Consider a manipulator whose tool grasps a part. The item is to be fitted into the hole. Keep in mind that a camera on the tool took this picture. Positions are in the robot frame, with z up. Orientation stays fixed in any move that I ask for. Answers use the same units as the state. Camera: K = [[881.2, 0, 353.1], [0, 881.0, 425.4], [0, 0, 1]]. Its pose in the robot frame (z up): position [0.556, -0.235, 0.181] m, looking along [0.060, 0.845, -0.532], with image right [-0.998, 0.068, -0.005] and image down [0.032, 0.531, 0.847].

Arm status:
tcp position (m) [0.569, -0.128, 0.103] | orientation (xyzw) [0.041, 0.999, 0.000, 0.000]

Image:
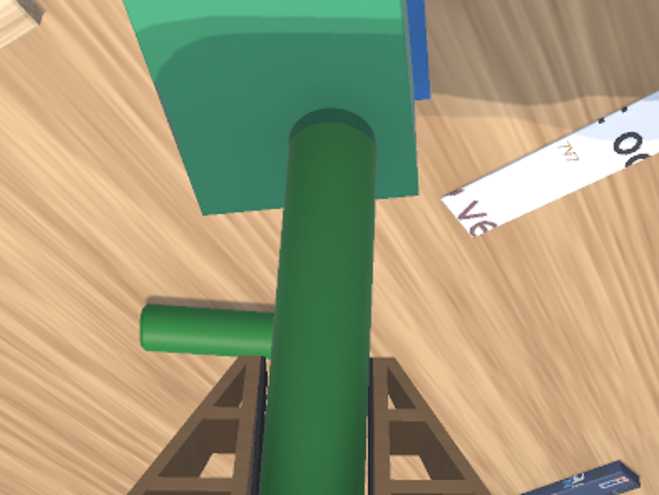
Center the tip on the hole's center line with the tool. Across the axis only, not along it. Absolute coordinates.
[0.569, -0.126, 0.103]
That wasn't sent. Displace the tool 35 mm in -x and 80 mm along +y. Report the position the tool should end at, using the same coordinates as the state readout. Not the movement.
[0.534, -0.048, 0.103]
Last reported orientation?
[0.041, 0.999, 0.000, 0.000]
